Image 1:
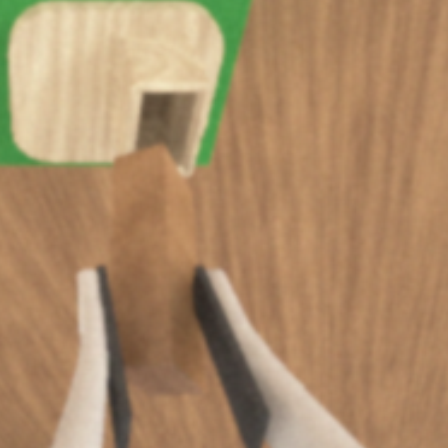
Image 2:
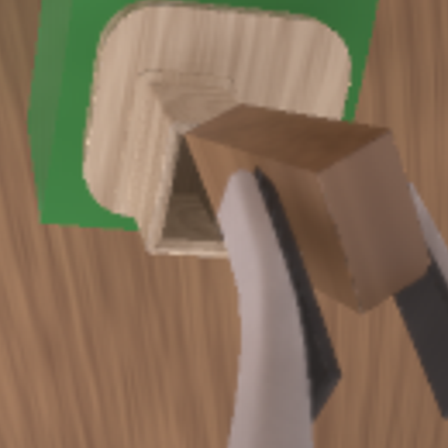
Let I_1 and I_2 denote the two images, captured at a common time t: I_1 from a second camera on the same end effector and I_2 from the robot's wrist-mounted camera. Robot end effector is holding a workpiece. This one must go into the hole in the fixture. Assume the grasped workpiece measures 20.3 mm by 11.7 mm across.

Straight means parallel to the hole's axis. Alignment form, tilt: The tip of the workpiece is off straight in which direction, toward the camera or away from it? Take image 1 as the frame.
The tip is off straight by 13° toward the camera.
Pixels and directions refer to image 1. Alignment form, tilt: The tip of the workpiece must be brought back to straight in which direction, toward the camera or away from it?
The tip must be brought back 13° away from the camera.
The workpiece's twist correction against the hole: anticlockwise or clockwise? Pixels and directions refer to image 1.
The twist correction is clockwise.
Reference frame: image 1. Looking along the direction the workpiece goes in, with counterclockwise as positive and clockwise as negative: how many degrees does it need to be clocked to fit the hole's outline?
-29°
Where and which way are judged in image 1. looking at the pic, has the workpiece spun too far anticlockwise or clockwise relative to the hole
anticlockwise
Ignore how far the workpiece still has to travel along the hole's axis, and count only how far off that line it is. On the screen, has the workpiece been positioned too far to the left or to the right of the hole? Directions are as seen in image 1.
It has been positioned too far to the left.
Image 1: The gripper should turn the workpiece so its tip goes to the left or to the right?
So the tip goes to the left.
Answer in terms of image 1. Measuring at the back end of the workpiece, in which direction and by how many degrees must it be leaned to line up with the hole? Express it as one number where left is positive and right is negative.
-10°
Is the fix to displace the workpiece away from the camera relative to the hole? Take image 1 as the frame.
No
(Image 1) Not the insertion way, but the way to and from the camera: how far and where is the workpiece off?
6 mm too far from the camera
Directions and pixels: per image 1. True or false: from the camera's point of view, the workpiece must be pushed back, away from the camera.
False
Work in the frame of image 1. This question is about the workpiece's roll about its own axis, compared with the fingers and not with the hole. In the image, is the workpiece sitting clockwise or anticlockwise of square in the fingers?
anticlockwise
